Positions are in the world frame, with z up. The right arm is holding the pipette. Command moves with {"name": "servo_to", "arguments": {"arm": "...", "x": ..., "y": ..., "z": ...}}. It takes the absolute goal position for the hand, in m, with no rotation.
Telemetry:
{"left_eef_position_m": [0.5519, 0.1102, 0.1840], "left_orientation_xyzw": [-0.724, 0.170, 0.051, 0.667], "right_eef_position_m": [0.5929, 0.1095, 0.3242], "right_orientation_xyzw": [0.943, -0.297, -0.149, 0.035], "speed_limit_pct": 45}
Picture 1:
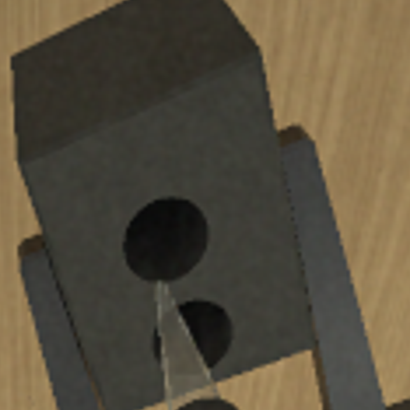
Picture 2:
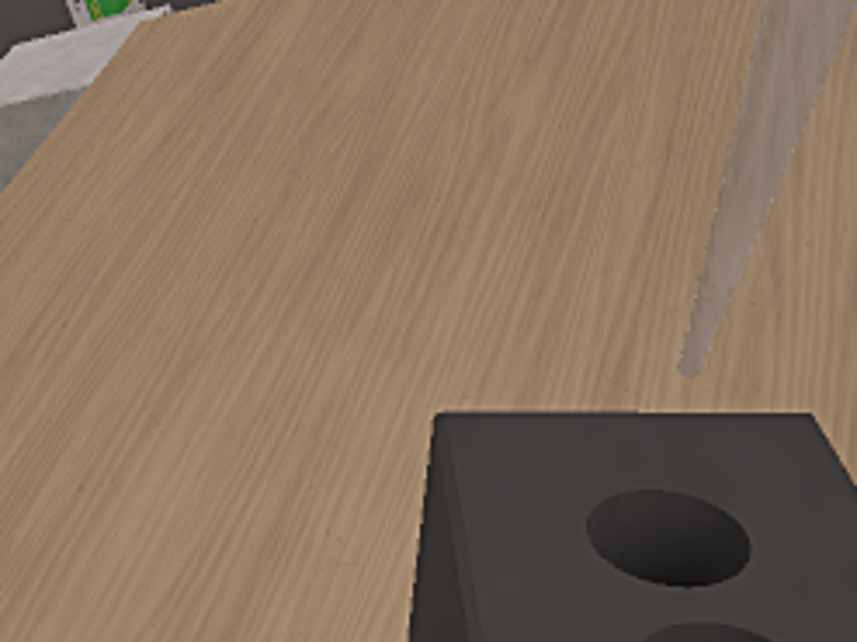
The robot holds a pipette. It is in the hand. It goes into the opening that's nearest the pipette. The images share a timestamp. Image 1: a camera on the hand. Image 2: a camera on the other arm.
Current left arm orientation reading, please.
[-0.724, 0.170, 0.051, 0.667]
